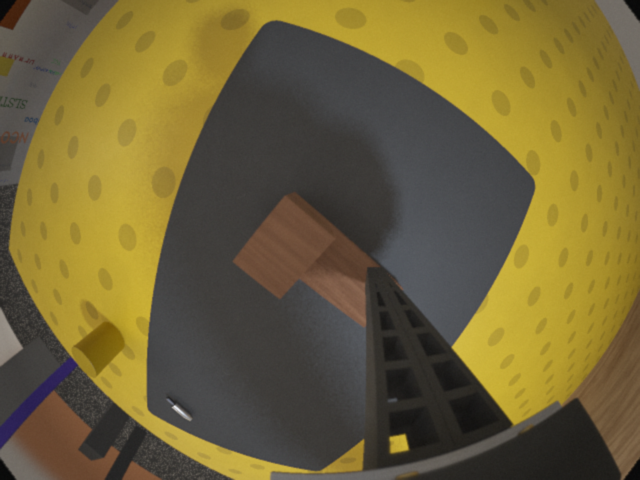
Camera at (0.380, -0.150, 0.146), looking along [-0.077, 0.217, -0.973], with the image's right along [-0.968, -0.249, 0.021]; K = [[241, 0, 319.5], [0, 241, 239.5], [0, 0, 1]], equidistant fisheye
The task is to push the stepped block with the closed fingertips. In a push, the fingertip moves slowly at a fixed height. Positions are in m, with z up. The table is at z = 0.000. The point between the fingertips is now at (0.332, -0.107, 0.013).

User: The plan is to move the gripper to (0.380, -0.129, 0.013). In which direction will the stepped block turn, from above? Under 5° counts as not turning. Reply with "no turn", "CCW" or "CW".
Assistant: CCW

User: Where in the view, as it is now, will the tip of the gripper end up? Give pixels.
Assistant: (304, 221)

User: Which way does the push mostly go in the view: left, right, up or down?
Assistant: left

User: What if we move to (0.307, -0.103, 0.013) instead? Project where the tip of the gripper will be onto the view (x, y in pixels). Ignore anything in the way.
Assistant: (407, 289)
